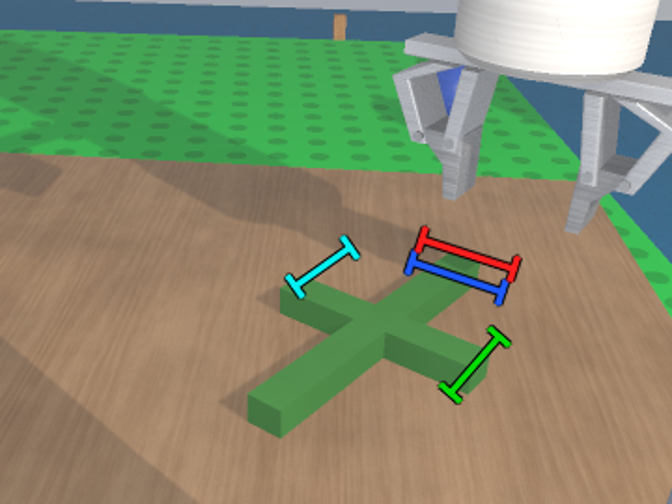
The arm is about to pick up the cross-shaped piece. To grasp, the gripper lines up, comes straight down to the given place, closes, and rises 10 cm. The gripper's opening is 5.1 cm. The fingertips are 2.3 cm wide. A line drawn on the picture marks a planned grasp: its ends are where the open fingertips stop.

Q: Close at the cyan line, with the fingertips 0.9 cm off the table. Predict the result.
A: A finger hits the cross-shaped piece on the way in.
